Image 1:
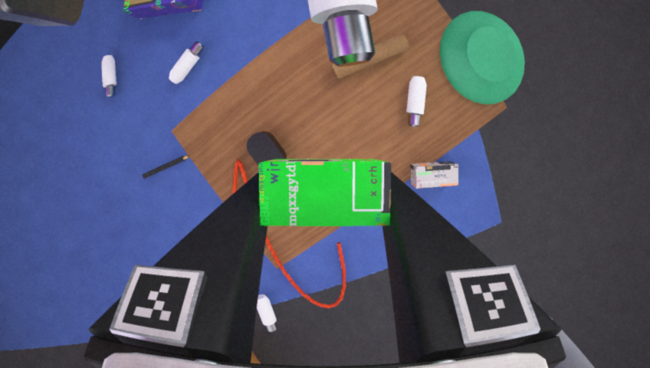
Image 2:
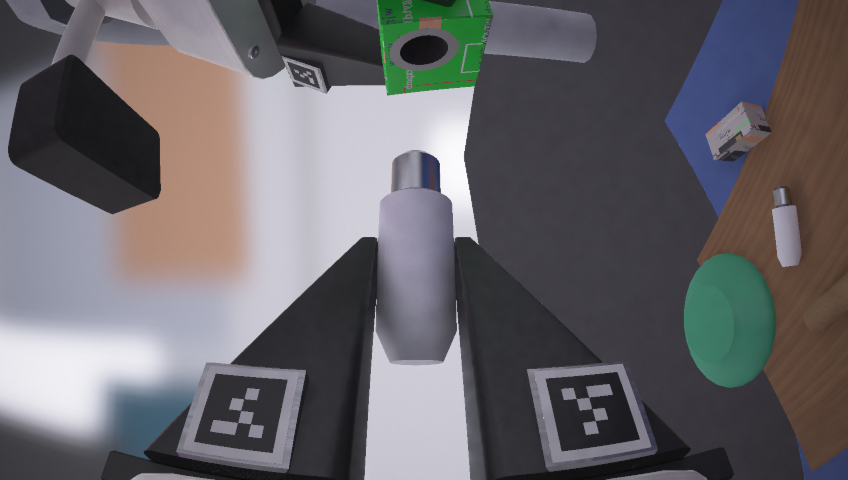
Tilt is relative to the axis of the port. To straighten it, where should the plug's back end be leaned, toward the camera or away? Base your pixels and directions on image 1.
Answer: It should be leaned away from the camera.

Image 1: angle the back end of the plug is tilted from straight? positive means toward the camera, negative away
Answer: +9°

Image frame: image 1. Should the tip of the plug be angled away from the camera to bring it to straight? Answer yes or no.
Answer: no

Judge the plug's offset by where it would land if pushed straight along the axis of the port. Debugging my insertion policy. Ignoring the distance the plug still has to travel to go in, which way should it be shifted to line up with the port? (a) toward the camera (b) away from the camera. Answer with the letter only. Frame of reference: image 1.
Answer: b

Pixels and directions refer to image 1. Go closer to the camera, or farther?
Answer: Farther.

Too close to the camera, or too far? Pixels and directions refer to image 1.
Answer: Too close.

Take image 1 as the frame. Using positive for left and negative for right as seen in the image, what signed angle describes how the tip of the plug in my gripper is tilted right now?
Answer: -10°

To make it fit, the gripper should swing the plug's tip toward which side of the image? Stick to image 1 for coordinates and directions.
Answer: Left

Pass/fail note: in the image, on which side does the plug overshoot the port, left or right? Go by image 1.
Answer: Right
